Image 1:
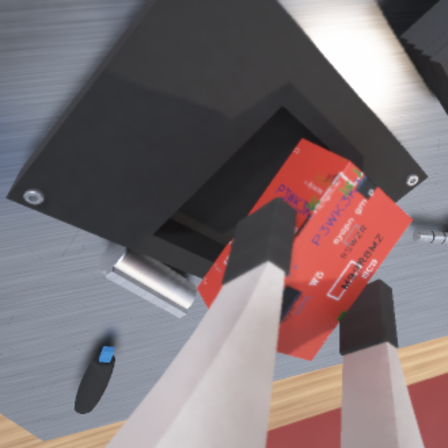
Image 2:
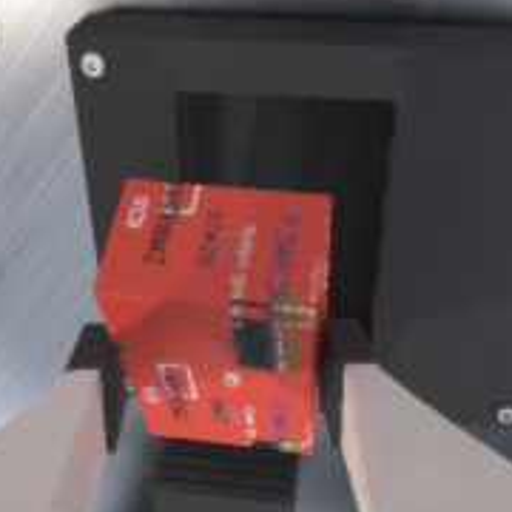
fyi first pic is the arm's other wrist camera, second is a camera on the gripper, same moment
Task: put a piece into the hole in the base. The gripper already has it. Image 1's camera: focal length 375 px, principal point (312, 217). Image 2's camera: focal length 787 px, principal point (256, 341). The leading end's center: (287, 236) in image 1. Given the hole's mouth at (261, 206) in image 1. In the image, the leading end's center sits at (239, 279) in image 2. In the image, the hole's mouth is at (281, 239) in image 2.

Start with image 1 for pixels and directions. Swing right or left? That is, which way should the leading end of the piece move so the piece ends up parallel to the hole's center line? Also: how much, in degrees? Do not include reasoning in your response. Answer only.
right, 19°
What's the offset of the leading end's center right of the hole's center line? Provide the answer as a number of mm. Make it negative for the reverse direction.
6.6
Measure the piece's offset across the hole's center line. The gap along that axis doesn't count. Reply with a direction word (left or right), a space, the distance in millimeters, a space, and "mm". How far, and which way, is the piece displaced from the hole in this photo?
right 6.6 mm
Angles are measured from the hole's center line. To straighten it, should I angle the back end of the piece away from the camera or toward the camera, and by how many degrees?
Away from the camera, 11 degrees
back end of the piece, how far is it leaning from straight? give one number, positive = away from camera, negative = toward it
-11°
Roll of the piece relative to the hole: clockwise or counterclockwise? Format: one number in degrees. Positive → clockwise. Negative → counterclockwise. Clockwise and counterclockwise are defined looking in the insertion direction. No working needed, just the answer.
0
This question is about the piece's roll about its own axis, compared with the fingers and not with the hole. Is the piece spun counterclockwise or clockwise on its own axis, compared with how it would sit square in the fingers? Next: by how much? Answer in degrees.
counterclockwise, 5°
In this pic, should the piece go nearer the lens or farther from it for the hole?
Nearer
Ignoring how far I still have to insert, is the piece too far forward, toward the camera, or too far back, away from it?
It's too far back.
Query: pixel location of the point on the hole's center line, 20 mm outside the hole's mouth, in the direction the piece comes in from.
(270, 244)
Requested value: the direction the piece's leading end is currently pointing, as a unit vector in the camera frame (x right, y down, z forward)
[-0.53, -0.40, 0.75]
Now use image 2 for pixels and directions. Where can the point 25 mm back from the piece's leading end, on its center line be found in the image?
(219, 380)
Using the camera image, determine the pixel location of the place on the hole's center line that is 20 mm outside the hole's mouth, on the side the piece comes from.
(272, 288)
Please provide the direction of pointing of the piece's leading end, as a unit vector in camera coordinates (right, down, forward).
[0.15, -0.85, 0.50]
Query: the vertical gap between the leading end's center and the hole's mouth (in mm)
13.6 mm
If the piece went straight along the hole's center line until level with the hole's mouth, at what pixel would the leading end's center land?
(247, 247)
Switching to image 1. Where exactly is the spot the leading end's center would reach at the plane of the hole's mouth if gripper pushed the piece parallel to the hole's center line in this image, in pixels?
(280, 211)
